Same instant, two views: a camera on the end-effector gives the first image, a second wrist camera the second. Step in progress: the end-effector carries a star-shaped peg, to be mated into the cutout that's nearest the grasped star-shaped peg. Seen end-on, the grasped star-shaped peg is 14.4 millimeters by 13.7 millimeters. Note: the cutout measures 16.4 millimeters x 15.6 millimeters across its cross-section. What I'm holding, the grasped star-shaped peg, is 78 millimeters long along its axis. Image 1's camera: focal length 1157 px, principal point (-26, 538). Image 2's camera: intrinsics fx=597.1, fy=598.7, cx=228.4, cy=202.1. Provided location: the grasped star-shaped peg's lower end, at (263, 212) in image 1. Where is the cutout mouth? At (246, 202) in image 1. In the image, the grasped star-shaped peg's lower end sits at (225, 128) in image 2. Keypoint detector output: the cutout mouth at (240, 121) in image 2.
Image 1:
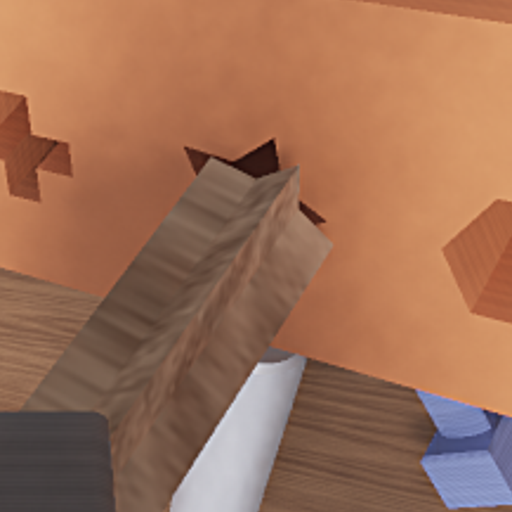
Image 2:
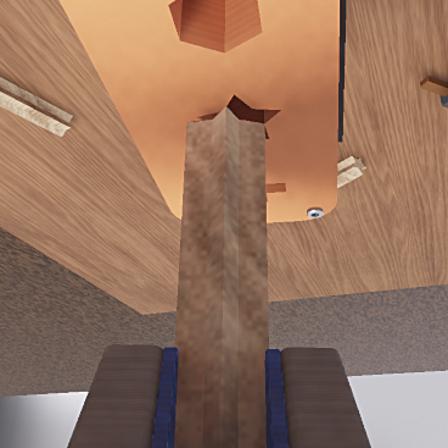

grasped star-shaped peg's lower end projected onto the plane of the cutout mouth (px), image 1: (278, 190)

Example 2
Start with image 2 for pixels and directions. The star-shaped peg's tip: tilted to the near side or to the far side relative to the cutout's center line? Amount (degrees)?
0°
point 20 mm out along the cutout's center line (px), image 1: (155, 329)

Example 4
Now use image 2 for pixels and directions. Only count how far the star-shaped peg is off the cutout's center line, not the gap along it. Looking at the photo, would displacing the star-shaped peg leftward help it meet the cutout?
No
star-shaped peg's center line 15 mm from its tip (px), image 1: (195, 310)

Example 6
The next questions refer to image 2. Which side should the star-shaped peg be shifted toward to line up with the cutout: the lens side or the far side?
the far side

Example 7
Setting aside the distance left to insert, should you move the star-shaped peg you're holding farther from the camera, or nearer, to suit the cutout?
Farther
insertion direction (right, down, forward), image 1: [0.53, -0.72, 0.44]
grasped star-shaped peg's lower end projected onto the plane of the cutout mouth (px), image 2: (226, 112)

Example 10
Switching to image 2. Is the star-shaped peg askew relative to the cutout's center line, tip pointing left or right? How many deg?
0°

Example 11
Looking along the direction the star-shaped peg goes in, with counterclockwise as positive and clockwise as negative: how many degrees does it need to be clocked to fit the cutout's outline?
10°

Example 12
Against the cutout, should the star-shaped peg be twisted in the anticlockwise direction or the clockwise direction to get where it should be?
anticlockwise
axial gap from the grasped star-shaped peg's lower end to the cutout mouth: 0.36 cm
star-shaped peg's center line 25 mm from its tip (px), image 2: (223, 250)
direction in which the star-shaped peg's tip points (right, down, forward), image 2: [0.01, -0.89, 0.46]
